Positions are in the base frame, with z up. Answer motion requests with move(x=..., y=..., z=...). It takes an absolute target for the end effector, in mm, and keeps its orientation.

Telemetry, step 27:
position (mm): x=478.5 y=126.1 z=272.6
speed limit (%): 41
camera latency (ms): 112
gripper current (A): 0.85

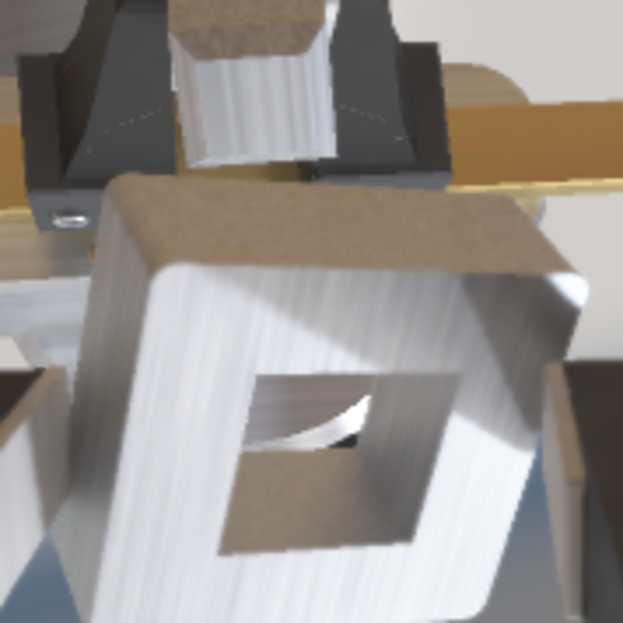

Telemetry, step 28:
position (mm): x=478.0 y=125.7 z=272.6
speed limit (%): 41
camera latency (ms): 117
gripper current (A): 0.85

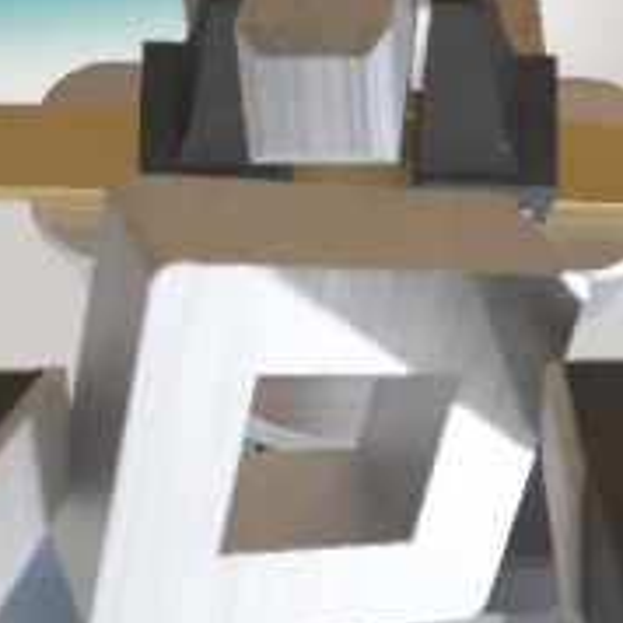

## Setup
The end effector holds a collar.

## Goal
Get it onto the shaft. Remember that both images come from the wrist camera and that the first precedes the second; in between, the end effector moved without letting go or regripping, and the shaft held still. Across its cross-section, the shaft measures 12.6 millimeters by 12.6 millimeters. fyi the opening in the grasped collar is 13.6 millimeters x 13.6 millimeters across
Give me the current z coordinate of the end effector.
272.6 mm
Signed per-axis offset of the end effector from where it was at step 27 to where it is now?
x=-0.5 y=-0.4 z=0.0
